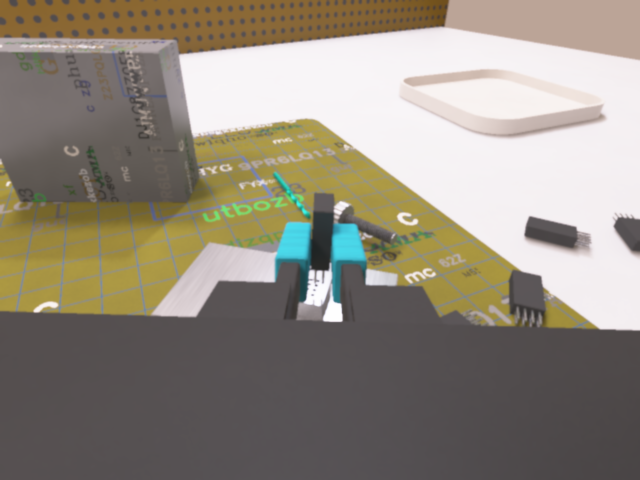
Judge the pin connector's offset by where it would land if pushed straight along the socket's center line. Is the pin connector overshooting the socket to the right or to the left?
right
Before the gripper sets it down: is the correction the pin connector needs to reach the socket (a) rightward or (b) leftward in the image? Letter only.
b
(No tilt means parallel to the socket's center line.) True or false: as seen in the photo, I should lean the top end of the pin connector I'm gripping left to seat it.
True
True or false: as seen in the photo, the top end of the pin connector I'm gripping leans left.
False
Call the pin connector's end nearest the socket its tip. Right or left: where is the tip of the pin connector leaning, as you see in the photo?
left
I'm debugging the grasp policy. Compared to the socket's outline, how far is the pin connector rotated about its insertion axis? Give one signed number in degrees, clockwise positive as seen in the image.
-13°
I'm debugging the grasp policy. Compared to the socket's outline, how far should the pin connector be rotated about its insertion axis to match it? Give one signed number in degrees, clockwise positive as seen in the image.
13°
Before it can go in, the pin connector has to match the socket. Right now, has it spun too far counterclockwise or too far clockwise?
counterclockwise
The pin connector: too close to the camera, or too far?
Too close
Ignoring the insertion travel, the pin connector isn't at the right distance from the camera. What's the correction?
Move it farther from the camera.
